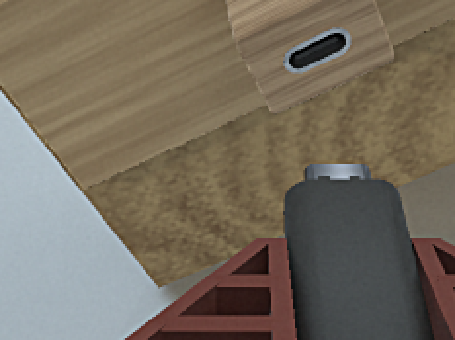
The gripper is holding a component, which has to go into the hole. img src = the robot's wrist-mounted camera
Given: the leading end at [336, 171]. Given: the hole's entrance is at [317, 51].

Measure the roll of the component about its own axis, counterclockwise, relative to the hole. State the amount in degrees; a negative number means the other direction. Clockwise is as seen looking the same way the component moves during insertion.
-25
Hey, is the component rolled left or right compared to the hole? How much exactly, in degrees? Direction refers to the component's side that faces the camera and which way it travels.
25° right
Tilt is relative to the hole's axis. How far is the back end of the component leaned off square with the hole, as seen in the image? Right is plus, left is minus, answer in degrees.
-5°
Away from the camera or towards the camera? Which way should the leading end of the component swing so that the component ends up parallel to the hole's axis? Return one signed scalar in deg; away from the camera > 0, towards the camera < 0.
-7
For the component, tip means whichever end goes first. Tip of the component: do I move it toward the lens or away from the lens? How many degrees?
Toward the lens, 7°
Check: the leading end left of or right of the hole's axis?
Left
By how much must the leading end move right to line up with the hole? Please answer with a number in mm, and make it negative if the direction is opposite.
2.7
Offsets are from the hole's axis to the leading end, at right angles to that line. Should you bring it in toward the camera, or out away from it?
Out away from it
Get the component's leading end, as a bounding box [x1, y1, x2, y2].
[303, 163, 369, 180]
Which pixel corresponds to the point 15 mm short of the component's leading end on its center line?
[347, 245]
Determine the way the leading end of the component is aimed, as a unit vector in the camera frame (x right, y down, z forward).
[0.00, -0.66, 0.75]
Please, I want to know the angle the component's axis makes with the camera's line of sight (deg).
33
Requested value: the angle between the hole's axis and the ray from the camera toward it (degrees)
32
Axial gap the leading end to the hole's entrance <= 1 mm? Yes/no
No
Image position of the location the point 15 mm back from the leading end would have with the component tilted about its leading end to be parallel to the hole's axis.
[363, 254]
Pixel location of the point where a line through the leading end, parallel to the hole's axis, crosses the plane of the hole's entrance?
[296, 49]
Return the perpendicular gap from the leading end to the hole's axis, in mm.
3.1
